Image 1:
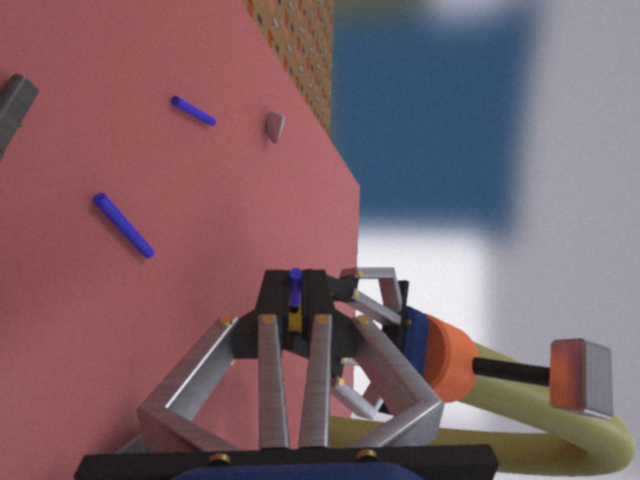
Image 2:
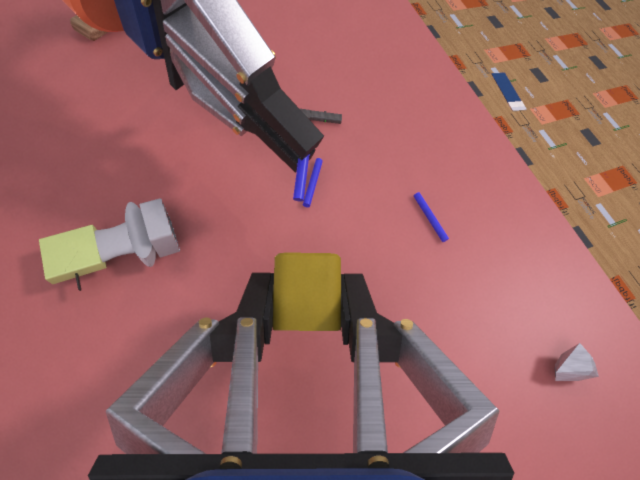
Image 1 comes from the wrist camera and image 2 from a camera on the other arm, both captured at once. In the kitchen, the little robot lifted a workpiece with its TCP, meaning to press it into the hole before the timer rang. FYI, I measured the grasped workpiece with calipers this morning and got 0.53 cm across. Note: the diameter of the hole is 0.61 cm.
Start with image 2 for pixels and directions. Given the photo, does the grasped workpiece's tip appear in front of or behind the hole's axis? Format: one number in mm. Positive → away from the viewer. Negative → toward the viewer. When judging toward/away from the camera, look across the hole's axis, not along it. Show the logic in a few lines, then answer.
Leading end at x=298, y=199, hole at x=301, y=259
Gap along the axis ≈ 29.5 mm
Pushed straight in, it lands at x=297, y=259
Its miss has a component of 0.3 px toward the viewer
Scale that way ≈ 0.3 px/mm
Offset = 0.3 / 0.3 = 1.0 mm
Answer: -1.0
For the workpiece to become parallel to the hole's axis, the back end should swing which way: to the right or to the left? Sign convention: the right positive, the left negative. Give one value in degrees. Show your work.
Leading end at x=298, y=199
20 mm back along its center line: x=303, y=162
If it were straight, that would be at x=299, y=161
The difference has a component of 4.1 px to the right
At about 1.99 px/mm, that's 4.1 / 1.99 = 2.1 mm
Its back end leans asin(2.1 / 20) = 6° that way, so its leading end points to the left
Answer: -6
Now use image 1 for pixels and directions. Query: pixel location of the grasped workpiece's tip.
x=295, y=302
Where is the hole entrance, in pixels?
x=293, y=308
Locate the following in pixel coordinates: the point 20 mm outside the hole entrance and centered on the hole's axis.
x=293, y=301
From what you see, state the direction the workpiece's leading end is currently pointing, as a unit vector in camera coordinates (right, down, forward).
[-0.06, 0.45, 0.89]
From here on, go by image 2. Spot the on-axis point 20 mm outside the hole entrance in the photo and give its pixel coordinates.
x=302, y=219
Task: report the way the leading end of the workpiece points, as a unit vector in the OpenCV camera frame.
[-0.11, 0.97, -0.22]
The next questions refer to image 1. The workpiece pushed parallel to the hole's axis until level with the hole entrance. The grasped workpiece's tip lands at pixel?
x=294, y=312
